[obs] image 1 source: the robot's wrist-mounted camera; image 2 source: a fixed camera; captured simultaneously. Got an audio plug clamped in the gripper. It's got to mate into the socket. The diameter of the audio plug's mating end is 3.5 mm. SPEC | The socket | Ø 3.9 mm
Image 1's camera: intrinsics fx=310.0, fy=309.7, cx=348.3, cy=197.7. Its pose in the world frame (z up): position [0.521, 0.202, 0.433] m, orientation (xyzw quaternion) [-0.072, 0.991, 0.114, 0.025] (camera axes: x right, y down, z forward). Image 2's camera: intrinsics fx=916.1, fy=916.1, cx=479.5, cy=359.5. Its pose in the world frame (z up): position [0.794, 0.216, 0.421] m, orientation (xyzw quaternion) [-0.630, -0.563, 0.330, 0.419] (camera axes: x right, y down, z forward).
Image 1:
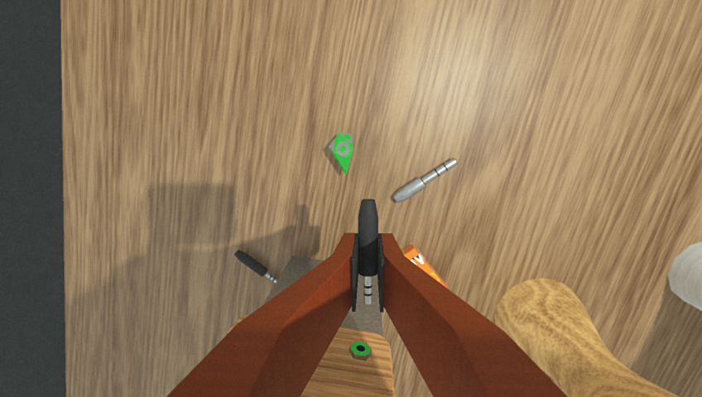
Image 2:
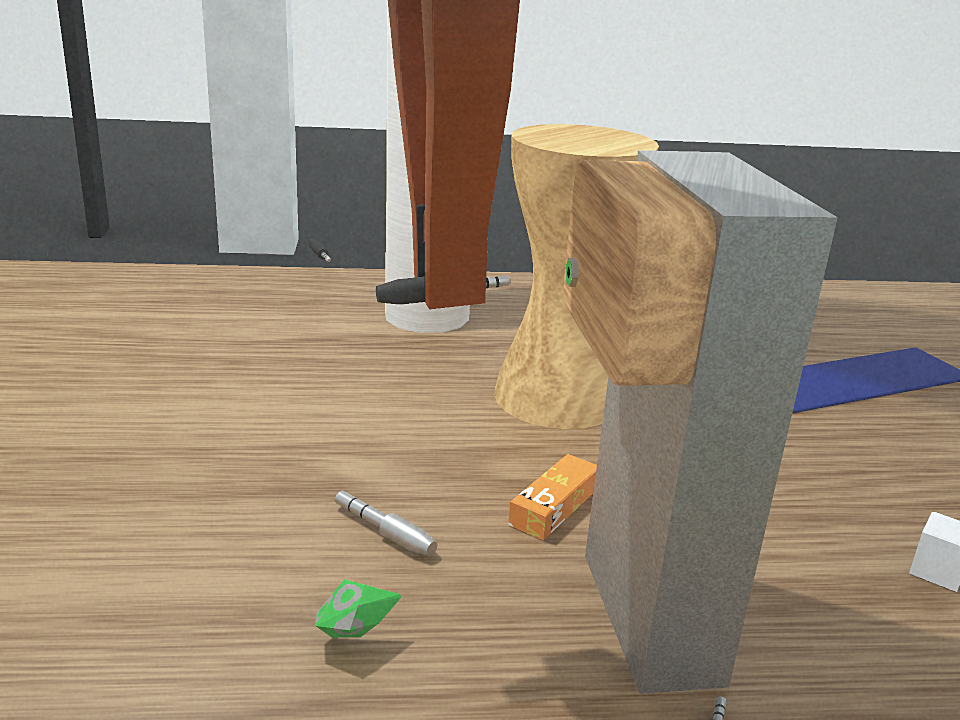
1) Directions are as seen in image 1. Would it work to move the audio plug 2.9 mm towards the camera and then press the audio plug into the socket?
No. Swing the audio plug's back end 9 degrees right, pivoting on its leading end. Then make that move, and slide it straight in.
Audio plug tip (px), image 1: (367, 303)
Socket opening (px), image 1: (360, 348)
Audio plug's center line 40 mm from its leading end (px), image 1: (368, 211)
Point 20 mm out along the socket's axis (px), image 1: (367, 307)
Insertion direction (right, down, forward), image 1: [-0.14, 0.96, 0.23]
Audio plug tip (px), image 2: (509, 280)
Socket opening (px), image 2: (568, 272)
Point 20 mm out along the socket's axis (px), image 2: (510, 272)
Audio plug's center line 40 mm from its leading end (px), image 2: (392, 292)
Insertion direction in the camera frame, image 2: [0.99, -0.01, 0.16]
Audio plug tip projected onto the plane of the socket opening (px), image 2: (567, 280)
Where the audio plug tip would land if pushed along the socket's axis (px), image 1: (360, 343)
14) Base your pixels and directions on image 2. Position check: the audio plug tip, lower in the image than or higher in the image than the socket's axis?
Lower
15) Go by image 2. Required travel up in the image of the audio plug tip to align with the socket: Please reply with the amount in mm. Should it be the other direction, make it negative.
2.8
